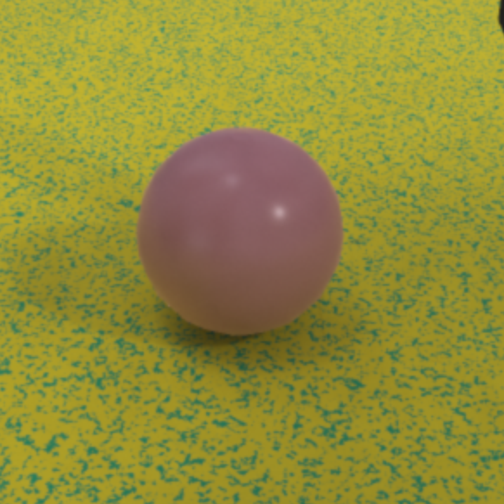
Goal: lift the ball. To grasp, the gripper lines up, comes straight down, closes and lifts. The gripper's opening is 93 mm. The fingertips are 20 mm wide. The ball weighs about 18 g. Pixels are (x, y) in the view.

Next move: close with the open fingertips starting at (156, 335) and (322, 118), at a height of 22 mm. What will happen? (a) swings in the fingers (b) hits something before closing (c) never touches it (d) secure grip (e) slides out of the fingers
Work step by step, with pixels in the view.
Way in: clear.
The fingers overlap it by 17 mm from their tips.
Width at the pads: 37 mm
Once gripped, the pads press on it about 10° from head-on.
Weight: about 18 g
Center of mass: (240, 231), 1 mm horizontally from the middle of where it's gripped
The pads can hold that.
Answer: d
